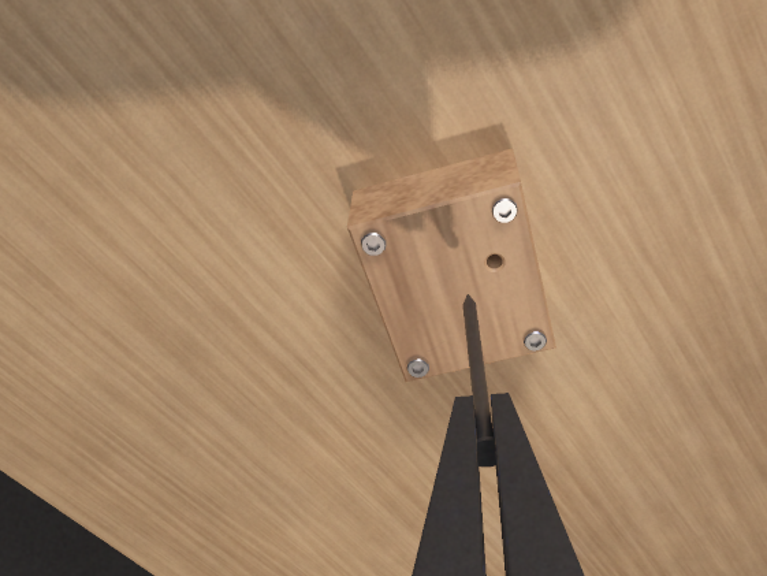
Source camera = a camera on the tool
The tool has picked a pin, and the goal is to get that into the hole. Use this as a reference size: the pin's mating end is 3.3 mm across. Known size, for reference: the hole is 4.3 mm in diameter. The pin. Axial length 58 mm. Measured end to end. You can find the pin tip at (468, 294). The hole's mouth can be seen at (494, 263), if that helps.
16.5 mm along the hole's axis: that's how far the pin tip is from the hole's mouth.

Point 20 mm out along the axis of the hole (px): (500, 302)
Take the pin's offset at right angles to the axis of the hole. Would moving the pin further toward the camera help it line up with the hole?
No
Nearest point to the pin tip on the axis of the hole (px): (499, 294)
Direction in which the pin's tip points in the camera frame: [-0.05, -0.64, 0.76]
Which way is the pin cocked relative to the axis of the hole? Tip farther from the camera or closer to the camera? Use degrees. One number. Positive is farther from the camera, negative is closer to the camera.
-1
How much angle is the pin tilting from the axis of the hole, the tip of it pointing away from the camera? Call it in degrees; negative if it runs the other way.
-1
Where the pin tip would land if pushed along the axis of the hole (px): (465, 262)
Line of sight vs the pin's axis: 32°
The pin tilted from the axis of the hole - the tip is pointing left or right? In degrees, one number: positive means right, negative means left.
-1
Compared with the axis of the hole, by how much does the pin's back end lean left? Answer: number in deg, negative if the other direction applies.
-1
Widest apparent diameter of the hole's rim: 16 px
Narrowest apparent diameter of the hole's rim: 14 px
